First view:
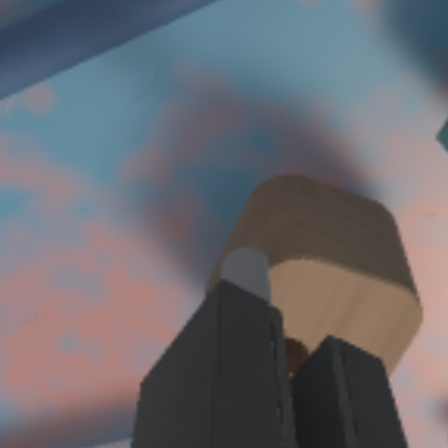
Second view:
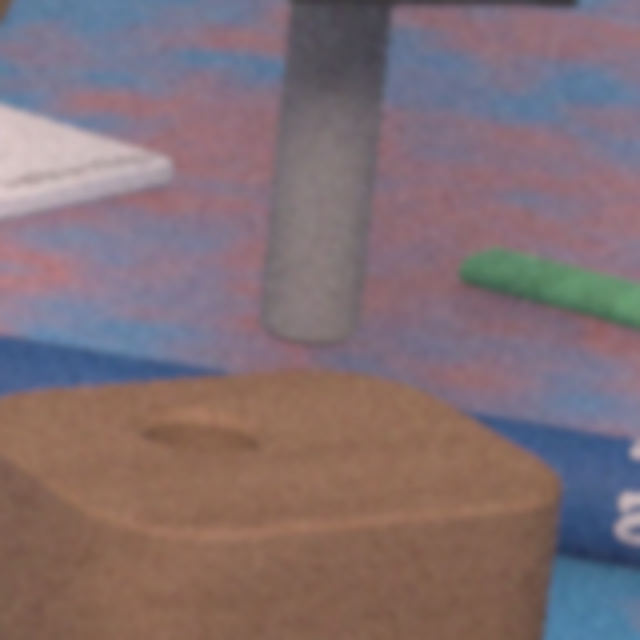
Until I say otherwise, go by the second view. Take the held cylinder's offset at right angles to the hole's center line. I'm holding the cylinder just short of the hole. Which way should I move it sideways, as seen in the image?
Left.
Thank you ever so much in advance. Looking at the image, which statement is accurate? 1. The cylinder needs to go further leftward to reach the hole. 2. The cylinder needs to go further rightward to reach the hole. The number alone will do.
1
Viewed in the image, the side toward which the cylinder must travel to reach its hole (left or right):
Left
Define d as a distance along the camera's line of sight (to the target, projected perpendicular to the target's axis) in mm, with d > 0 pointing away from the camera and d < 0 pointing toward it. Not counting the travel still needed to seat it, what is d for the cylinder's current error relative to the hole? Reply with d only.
18.2
